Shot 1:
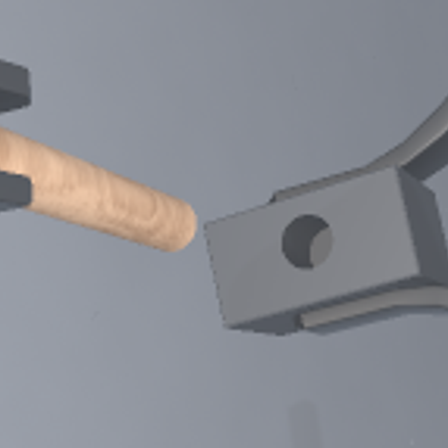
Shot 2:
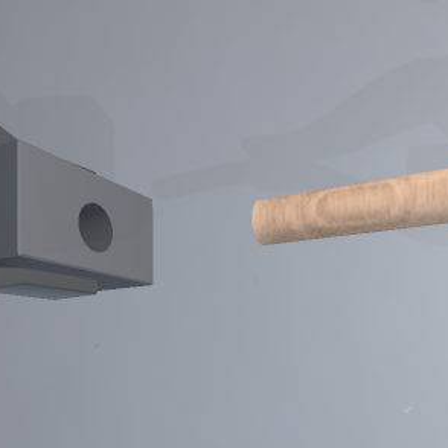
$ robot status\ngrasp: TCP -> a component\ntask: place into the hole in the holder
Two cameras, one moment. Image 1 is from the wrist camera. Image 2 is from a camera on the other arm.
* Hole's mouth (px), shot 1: [307, 241]
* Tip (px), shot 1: [171, 225]
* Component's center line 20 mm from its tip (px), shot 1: [96, 198]
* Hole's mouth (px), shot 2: [96, 227]
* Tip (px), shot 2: [261, 222]
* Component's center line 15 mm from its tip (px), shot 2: [347, 210]
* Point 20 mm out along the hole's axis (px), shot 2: [187, 210]
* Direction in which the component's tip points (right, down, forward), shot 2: [-0.87, 0.00, 0.49]
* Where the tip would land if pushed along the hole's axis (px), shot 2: [129, 244]
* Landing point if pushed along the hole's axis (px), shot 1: [253, 250]
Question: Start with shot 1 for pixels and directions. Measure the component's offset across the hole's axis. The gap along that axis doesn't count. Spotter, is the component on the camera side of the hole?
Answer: No
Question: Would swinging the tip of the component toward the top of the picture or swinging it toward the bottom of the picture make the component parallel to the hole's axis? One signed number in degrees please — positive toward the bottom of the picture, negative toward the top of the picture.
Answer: -1
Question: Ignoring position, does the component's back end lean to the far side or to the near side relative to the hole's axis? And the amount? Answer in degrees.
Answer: 0°
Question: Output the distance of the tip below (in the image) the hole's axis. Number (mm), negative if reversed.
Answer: 4.3
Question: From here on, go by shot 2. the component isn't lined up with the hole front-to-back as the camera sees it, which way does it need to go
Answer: forward, toward the camera
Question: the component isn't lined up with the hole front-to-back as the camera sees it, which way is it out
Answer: back, away from the camera
